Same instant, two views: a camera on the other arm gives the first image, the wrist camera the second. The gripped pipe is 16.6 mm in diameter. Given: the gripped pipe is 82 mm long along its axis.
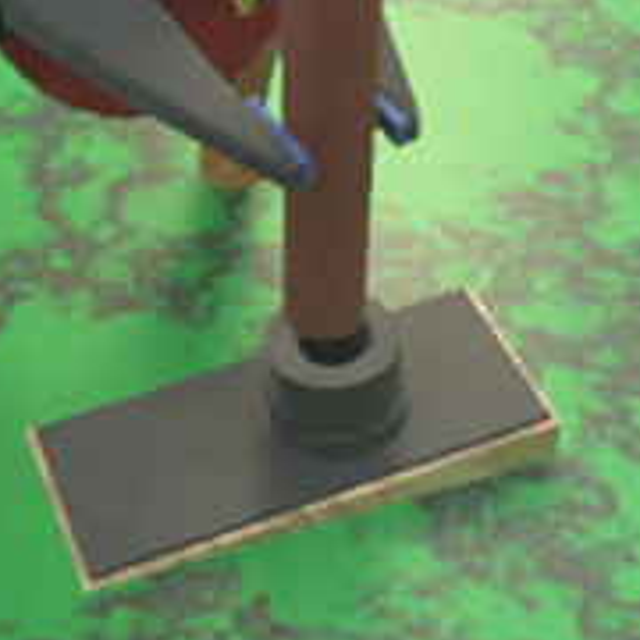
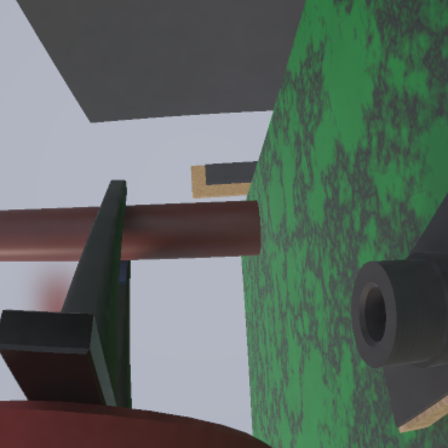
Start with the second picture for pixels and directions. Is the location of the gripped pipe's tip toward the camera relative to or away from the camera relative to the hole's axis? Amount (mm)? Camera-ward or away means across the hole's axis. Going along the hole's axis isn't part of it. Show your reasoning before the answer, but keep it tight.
The second picture: tip at (257, 227), hole at (371, 314)
The first picture: tip at (324, 311), hole at (332, 337)
Let g be the gap along the axis, d the offset away from the second picture's camera, and s the offset downward in the second picture
s ≈ -27.4 mm
In the second picture it looks 31.9 mm out along the axis: 0.91 g + 0.42 d + 0.04 s = 31.9
In the first picture it looks -1.2 mm across the axis (right is positive): 0.97 d + 0.24 s = -1.2
Solving: g = 33.7 mm, d = 5.5 mm
Final answer: away, 5.5 mm
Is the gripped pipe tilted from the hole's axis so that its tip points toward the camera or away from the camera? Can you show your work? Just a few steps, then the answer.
If it were straight, the gripped pipe would be seen about 79° from end-on
It's seen about 84° from end-on
Its rear end leans 84 - 79 = 5° away from the camera, so its tip points toward the camera
Final answer: toward
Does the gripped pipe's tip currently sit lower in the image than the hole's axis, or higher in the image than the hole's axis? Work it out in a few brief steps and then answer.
Tip at (257, 227), hole at (371, 314)
Gap along the axis ≈ 33.9 mm
Pushed straight in, it lands at (361, 226)
Its miss has a component of 88.8 px up in the image
Scale that way ≈ 3.24 px/mm
Offset = 88.8 / 3.24 = 27.4 mm
Final answer: higher
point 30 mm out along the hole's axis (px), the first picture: (323, 234)
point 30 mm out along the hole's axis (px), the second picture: (275, 320)
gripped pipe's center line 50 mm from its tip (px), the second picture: (92, 233)
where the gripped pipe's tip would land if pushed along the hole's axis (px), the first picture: (334, 425)
